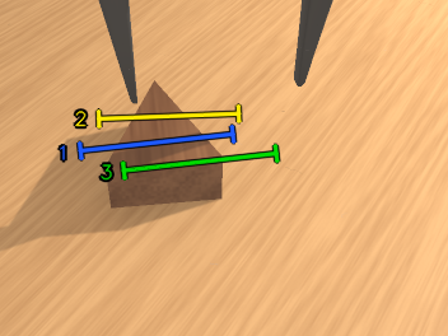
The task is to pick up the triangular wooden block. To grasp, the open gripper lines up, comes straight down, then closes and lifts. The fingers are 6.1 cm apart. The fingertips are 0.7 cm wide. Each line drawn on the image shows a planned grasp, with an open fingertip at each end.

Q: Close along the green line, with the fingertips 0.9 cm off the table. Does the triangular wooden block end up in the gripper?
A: No.
